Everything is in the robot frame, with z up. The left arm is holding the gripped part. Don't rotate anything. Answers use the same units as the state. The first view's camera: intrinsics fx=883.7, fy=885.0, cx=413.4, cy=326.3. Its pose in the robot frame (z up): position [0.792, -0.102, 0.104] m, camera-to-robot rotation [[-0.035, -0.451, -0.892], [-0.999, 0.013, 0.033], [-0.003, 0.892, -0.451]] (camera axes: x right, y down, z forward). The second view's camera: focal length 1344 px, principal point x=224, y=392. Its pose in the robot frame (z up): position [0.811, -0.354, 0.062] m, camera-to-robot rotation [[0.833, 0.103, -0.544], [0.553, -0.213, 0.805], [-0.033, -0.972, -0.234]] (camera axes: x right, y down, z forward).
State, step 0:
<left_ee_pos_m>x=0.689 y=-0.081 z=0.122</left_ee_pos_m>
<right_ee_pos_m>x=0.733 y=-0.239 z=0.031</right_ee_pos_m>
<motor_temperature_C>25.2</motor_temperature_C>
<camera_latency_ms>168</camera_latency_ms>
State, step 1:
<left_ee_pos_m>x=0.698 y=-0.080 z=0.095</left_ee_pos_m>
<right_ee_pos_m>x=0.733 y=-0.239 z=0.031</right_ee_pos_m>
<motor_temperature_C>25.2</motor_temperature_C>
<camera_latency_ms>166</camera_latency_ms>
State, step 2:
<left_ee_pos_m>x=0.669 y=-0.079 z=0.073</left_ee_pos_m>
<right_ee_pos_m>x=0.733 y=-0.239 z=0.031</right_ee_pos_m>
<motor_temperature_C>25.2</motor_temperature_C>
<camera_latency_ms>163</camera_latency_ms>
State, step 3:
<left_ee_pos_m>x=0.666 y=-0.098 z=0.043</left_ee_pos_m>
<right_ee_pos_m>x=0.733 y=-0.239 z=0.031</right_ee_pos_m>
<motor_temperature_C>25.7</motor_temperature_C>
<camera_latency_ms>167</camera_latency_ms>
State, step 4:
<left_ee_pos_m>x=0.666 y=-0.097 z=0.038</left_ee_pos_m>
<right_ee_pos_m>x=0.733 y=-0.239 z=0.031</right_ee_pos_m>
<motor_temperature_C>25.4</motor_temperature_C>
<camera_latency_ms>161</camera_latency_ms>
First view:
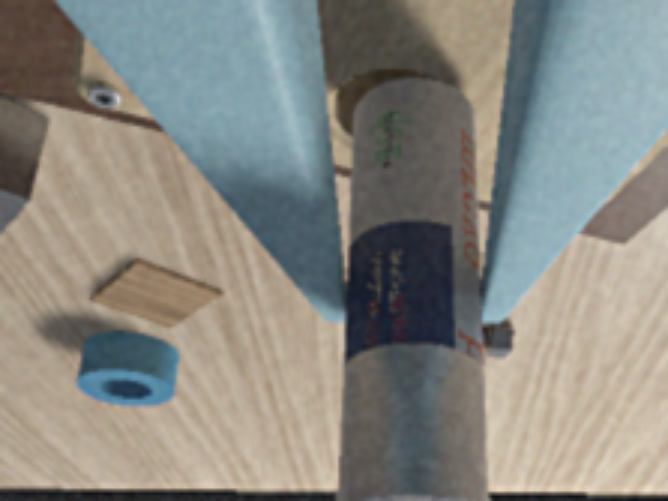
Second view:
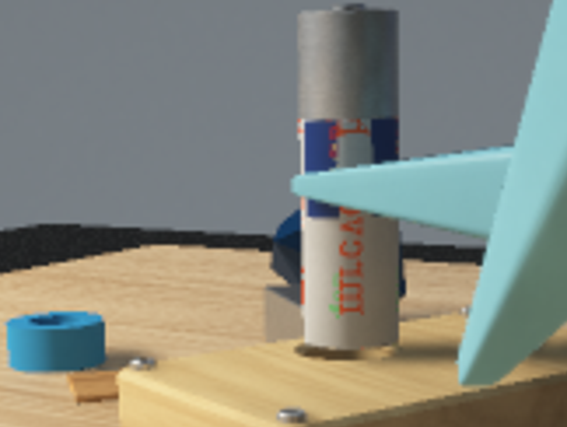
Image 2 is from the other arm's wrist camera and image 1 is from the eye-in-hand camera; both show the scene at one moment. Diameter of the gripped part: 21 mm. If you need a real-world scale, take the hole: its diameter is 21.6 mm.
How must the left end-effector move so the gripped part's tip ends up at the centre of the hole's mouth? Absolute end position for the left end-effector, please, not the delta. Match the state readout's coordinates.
x=0.663 y=-0.093 z=0.035
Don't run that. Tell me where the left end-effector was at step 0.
x=0.689 y=-0.081 z=0.122
